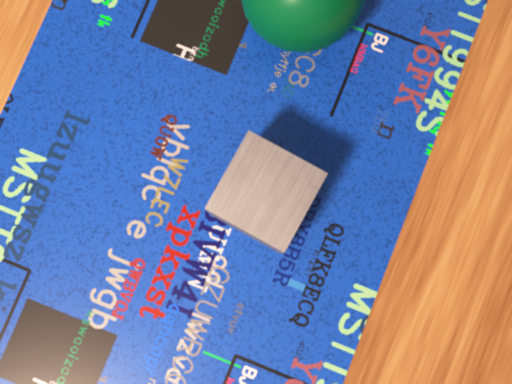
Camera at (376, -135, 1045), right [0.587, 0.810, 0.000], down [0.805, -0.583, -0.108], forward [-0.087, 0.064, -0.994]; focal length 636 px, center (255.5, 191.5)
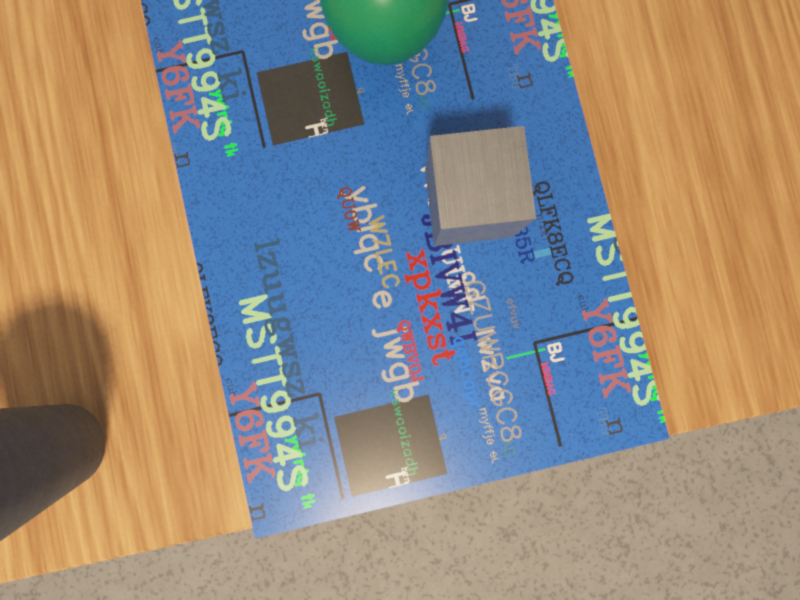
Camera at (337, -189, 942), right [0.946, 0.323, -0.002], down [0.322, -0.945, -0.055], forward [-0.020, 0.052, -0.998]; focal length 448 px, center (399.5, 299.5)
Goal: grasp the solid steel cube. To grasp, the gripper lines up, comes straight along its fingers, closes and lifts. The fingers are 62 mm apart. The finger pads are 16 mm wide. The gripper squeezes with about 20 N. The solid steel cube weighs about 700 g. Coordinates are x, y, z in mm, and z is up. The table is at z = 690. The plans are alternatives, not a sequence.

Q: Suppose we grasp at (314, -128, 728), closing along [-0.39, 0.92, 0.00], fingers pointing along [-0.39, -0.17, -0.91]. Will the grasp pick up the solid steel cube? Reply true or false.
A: false

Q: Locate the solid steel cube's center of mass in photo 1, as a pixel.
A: (265, 195)

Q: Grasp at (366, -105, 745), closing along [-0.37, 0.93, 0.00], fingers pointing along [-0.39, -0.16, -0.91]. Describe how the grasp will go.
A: The fingers miss it, and close on air.

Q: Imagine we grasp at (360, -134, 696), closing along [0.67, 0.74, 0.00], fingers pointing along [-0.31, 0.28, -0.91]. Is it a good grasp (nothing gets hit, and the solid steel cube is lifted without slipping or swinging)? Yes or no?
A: No

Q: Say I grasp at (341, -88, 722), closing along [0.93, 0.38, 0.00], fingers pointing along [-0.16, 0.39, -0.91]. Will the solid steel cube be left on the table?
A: No.

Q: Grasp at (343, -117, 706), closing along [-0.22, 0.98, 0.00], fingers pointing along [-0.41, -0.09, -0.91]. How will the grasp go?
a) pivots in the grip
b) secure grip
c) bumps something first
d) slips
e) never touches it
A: b

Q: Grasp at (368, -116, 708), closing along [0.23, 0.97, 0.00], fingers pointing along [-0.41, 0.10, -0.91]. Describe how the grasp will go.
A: It slips out as the fingers close.

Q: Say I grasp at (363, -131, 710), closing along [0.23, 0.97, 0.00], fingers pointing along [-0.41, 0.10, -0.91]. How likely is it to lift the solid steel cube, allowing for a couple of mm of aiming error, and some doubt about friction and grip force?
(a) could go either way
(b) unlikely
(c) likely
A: b

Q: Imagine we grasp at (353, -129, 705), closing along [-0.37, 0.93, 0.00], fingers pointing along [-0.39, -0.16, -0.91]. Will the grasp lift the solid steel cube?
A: No

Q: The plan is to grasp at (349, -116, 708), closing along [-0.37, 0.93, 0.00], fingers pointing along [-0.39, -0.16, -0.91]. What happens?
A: It's held firmly, and lifts cleanly.

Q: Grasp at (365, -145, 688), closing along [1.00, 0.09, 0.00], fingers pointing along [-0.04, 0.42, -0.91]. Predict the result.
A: A finger hits the table on the way in.
